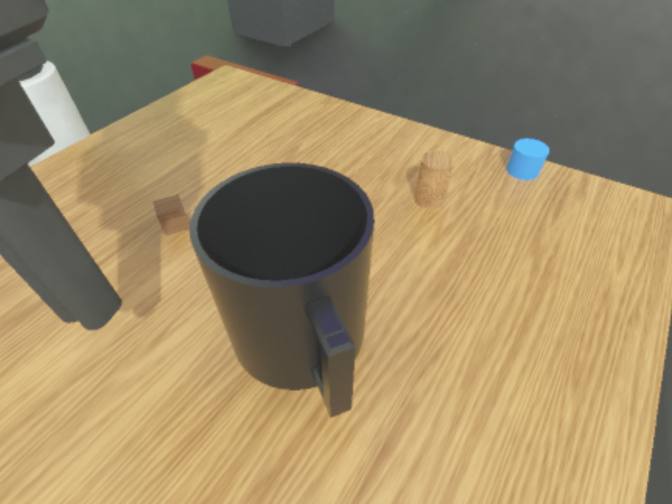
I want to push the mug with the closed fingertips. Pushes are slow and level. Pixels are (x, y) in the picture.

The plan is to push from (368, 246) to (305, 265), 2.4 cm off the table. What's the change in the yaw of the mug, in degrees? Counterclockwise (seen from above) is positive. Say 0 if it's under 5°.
24
